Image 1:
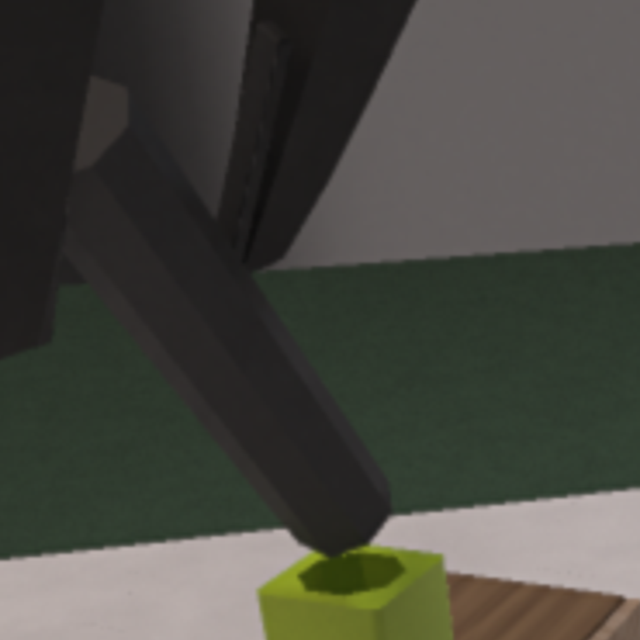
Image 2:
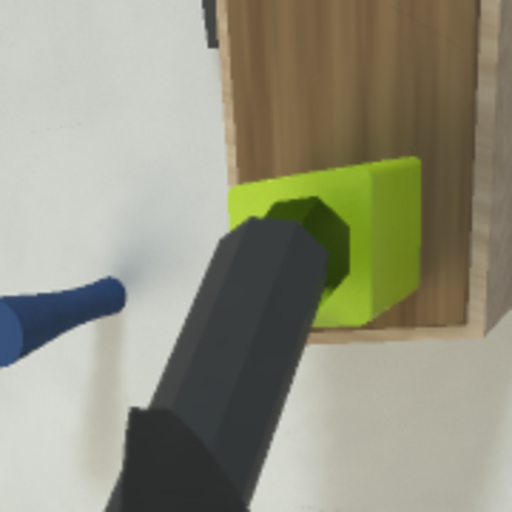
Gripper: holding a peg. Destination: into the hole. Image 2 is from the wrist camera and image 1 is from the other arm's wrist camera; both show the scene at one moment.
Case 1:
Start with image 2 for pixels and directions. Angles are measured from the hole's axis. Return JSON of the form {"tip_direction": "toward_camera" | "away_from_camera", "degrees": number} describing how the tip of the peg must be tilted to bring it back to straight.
{"tip_direction": "away_from_camera", "degrees": 9}

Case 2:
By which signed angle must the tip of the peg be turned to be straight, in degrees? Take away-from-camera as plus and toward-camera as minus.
+9°

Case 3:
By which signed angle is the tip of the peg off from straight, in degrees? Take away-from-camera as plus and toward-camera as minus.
-9°

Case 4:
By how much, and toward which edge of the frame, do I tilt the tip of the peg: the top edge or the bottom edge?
34° toward the bottom edge

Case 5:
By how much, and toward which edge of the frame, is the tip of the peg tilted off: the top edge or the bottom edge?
34° toward the top edge

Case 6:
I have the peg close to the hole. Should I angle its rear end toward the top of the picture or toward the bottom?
Top
